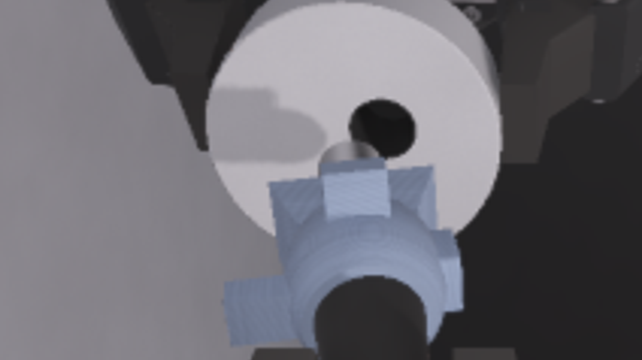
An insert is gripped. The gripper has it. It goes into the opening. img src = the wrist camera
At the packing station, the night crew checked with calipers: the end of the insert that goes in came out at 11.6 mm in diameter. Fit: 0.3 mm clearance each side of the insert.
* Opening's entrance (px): x=382, y=129
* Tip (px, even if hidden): x=350, y=168
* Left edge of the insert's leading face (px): x=319, y=162
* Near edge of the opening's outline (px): x=390, y=101
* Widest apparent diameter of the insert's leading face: 62 px
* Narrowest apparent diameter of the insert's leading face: 54 px
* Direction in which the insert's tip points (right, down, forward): [-0.19, -0.49, 0.85]
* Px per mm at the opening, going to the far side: 4.8
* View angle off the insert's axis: 28°
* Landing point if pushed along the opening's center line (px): x=357, y=143
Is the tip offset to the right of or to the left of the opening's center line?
Left
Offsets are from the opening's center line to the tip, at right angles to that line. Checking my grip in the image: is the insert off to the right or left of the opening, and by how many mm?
Left, 3.9 mm
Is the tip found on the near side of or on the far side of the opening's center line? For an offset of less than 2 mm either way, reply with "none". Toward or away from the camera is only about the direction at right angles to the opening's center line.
Far side
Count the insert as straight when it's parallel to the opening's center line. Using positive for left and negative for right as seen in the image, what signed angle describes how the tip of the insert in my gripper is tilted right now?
11°
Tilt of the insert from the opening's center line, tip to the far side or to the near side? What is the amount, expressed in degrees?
5° to the far side
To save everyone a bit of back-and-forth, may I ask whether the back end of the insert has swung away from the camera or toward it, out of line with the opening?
Toward
